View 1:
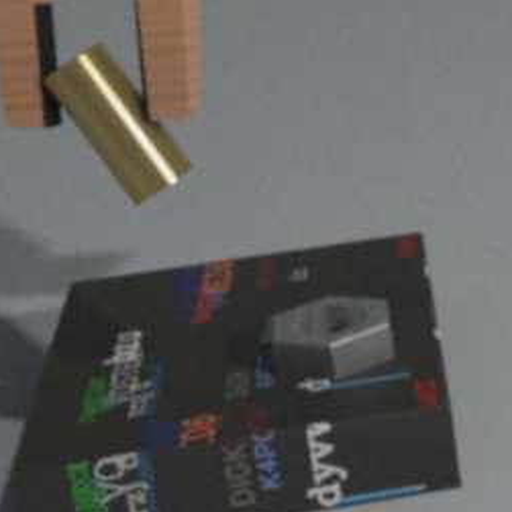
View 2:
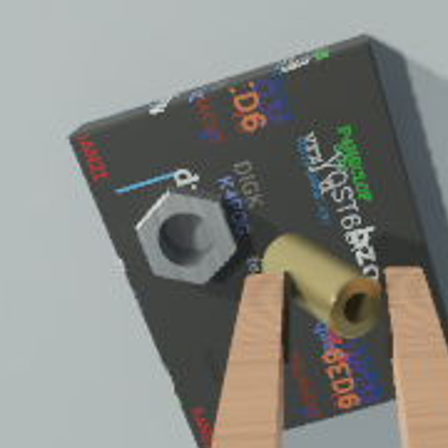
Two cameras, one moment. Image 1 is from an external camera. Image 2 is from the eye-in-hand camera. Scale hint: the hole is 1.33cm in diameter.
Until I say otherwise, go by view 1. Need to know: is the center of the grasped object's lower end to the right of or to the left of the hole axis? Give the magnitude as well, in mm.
left, 24.6 mm

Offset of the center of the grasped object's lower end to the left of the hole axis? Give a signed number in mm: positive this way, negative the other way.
24.6

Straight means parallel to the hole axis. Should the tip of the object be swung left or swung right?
It should be swung left.

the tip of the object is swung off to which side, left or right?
right

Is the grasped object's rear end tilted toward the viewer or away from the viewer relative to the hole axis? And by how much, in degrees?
away, 13°

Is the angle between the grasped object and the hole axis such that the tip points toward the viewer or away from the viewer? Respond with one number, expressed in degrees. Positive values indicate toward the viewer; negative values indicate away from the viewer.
13

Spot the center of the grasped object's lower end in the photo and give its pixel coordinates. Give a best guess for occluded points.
(164, 186)

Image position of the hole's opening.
(329, 319)

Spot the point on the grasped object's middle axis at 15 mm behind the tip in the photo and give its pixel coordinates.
(113, 116)

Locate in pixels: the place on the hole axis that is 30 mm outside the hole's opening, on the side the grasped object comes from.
(306, 161)

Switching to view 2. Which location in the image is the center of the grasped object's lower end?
(288, 261)

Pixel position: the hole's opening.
(186, 240)

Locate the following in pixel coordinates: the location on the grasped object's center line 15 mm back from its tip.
(325, 286)

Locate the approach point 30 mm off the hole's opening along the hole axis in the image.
(167, 286)

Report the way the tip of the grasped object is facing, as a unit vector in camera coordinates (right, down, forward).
[-0.50, -0.35, 0.79]

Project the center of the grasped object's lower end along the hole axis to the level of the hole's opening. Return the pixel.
(292, 221)

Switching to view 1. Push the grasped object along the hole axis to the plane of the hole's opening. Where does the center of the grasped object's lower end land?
(189, 334)

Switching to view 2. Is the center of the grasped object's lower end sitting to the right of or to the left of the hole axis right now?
right
